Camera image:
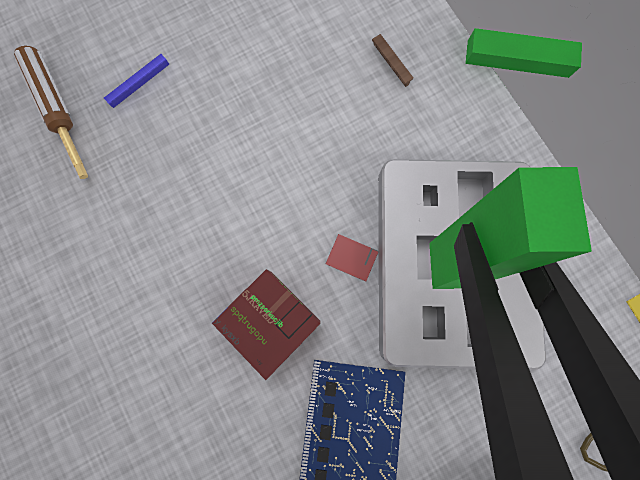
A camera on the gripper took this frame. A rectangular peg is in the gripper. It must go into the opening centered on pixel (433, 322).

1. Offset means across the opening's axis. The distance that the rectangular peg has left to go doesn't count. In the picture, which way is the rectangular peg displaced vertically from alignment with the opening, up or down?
Up
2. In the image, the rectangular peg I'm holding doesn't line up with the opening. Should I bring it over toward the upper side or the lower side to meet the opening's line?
lower
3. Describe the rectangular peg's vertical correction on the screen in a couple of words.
Move it down
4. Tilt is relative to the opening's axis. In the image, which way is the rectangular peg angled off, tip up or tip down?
Tip down
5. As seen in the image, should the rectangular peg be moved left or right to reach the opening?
Right
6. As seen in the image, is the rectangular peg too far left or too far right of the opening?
Too far left
